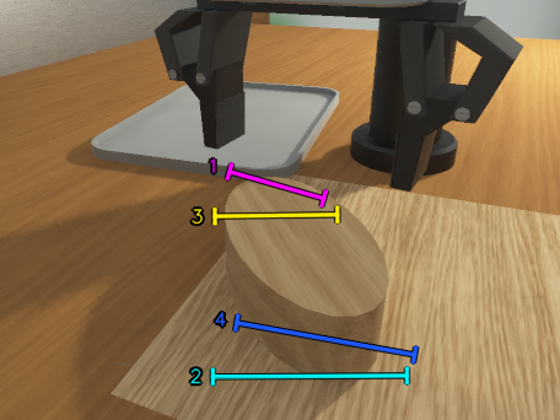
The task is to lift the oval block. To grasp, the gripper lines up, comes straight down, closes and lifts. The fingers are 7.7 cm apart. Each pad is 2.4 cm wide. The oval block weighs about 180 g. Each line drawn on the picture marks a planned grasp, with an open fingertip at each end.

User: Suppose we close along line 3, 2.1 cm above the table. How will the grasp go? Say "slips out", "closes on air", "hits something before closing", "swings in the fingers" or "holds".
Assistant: holds
